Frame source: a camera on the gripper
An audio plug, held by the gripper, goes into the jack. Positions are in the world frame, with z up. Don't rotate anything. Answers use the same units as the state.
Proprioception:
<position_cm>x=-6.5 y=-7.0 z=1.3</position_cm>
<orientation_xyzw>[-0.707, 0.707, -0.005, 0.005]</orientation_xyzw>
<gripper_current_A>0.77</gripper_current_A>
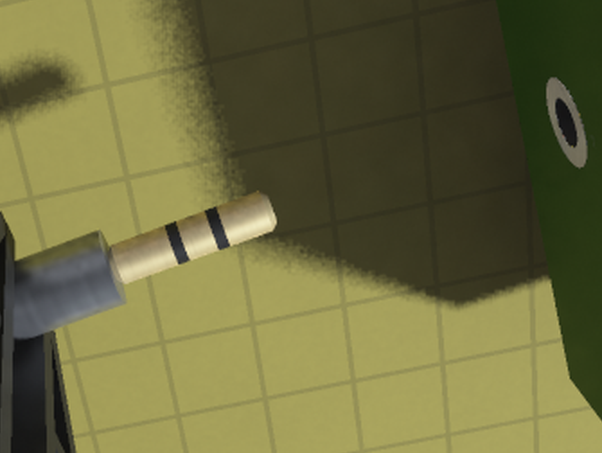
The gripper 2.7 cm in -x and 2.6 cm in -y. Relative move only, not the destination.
x=-2.7 y=-2.6 z=0.0
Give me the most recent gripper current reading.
0.77 A
